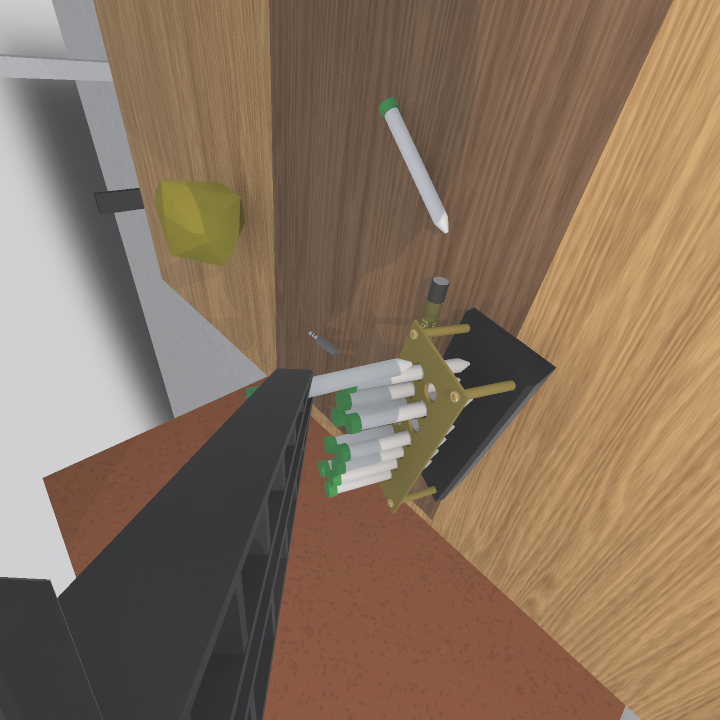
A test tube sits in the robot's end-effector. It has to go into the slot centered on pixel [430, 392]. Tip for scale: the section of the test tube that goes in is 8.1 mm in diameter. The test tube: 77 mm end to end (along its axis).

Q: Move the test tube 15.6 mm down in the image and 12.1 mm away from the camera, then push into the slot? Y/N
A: No. Swing the test tube's rear end 4 deg up in the image and 5 deg away from the camera, pivoting on its tip. Then make that move, and push it straight in.

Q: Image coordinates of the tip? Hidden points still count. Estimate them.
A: (410, 363)

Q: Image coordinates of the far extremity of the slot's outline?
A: (425, 393)

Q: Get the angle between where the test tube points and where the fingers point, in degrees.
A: 58 deg

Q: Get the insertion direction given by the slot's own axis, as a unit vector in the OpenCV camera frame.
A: [0.91, -0.13, 0.39]

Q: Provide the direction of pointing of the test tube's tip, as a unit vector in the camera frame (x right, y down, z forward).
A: [0.86, -0.18, 0.47]

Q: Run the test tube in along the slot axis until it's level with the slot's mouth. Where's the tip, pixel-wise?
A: (437, 359)

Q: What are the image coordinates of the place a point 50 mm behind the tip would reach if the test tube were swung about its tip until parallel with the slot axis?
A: (310, 379)

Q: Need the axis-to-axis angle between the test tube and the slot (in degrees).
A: 6 deg
